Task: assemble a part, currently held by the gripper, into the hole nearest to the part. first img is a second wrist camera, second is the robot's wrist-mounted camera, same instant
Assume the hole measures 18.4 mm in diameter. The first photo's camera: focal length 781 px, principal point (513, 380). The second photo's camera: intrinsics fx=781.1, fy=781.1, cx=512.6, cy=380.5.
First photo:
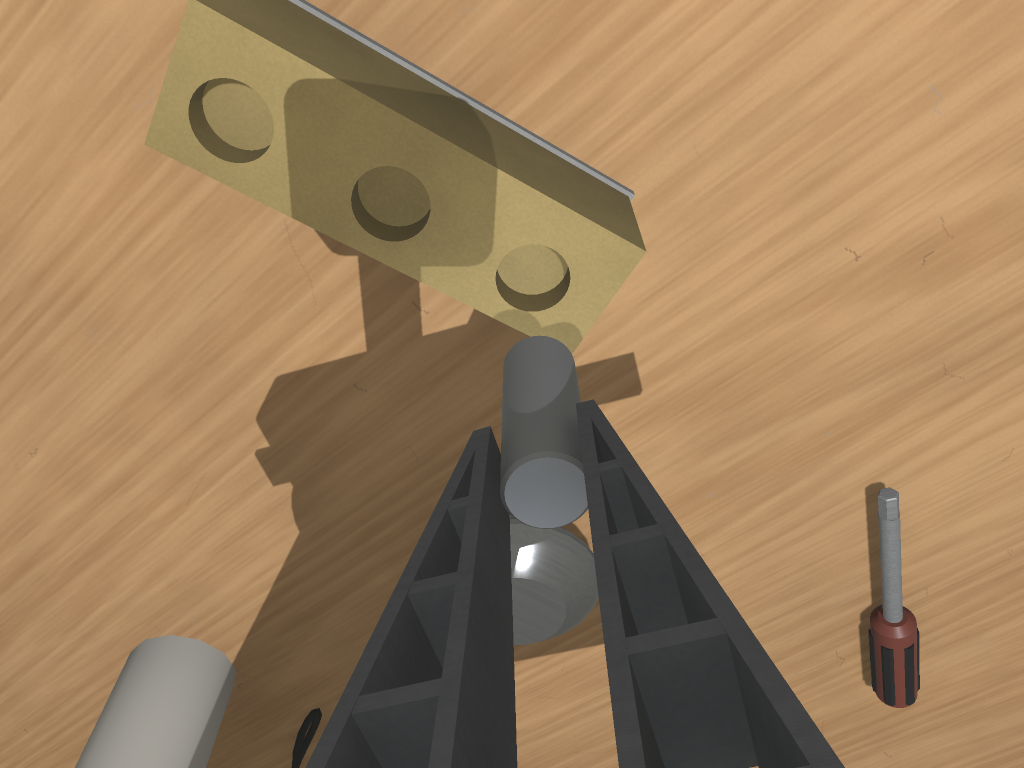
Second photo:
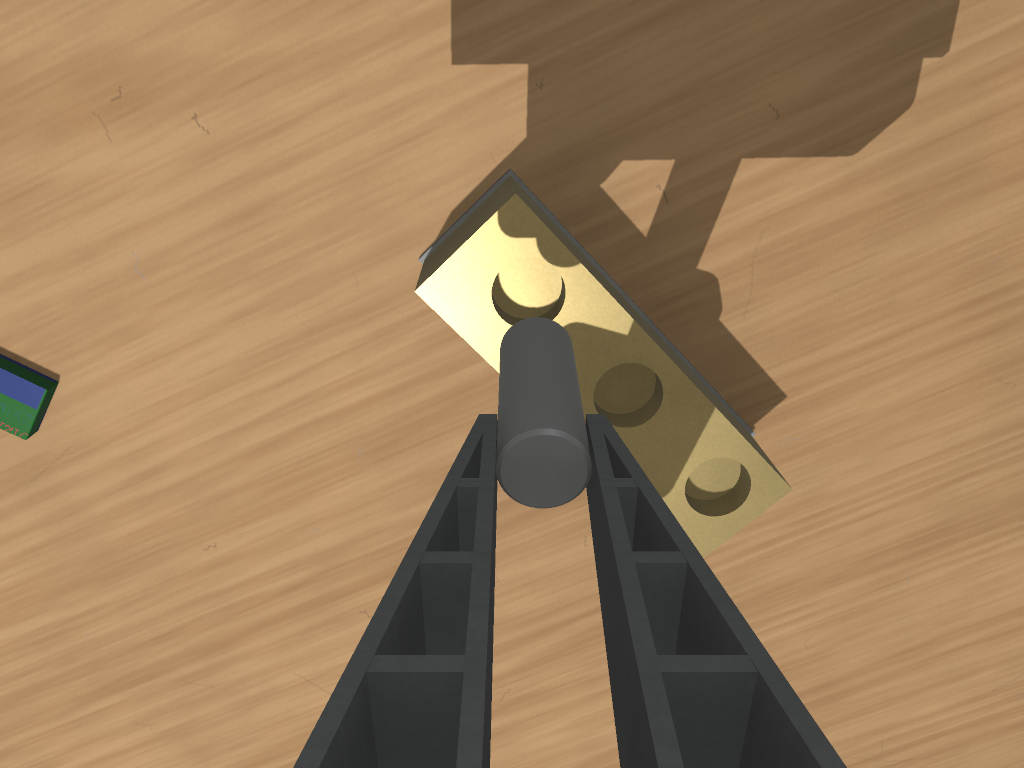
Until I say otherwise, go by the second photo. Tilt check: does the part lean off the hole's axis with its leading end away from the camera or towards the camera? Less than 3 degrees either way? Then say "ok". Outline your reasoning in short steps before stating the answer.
Leading end at (536, 349)
30 mm back along its center line: (541, 426)
If it were straight, that would be at (548, 408)
The difference has a component of 16.6 px away from the camera
At about 5.58 px/mm, that's 16.6 / 5.58 = 3.0 mm
Its tail end leans asin(3.0 / 30) = 6° that way, so its leading end points towards the camera
=> Towards
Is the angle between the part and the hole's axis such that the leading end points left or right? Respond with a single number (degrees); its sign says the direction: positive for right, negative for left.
3
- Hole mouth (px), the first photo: (532, 278)
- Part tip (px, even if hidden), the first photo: (539, 367)
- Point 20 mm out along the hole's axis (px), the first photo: (534, 319)
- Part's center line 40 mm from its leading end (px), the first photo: (546, 481)
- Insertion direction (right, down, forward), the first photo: [0.01, -0.56, 0.83]
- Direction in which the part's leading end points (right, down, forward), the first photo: [0.00, -0.46, 0.89]
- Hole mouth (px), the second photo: (528, 293)
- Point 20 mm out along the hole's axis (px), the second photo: (533, 316)
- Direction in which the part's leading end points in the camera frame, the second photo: [0.00, -0.46, 0.89]
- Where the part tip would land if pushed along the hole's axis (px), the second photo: (525, 296)
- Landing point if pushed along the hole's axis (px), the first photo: (535, 275)
